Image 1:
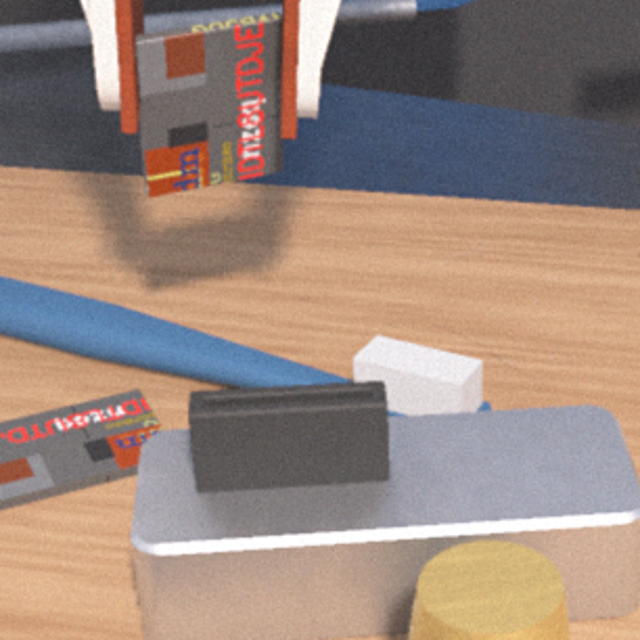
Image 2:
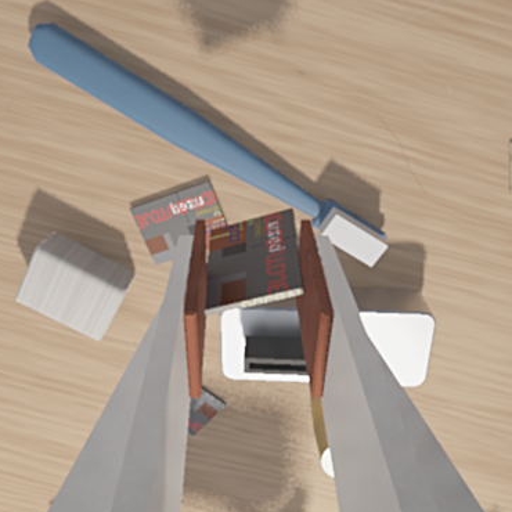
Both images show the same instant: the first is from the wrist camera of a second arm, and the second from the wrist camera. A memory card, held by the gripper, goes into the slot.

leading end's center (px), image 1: (214, 181)
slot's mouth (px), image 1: (288, 396)
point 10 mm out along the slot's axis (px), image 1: (284, 338)
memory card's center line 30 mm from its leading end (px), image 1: (209, 37)
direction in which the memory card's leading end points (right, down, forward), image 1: [-0.10, 0.67, 0.74]
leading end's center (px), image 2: (251, 221)
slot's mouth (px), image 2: (284, 367)
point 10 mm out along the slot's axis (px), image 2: (285, 386)
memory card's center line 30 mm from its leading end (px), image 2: (252, 296)
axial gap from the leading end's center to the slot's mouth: 10 mm
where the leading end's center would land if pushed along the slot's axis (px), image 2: (253, 210)
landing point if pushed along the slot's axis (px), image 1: (219, 232)

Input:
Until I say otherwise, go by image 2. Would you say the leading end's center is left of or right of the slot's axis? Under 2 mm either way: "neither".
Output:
left

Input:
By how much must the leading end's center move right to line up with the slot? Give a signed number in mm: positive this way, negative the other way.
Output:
12

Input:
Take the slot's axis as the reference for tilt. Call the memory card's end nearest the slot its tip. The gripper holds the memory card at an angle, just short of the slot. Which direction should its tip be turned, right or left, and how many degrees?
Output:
Right, 3 degrees

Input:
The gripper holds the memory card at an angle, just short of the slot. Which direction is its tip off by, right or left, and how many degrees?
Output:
Left, 3 degrees

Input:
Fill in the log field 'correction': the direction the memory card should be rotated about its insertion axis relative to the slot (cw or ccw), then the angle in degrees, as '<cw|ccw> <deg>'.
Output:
cw 18

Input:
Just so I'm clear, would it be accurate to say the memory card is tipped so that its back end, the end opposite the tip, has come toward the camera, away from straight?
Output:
No

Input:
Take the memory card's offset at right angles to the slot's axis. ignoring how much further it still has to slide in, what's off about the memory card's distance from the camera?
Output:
it's too close

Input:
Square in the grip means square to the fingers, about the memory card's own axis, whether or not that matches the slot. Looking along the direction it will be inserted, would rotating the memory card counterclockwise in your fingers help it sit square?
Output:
No

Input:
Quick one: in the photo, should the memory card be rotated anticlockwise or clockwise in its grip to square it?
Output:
It should be rotated clockwise in its grip.

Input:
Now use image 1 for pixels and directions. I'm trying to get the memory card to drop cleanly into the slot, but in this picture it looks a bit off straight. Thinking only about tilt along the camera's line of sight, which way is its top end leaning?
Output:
Toward the camera

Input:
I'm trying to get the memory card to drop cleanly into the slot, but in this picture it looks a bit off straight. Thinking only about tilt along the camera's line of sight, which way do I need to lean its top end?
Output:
Away from the camera
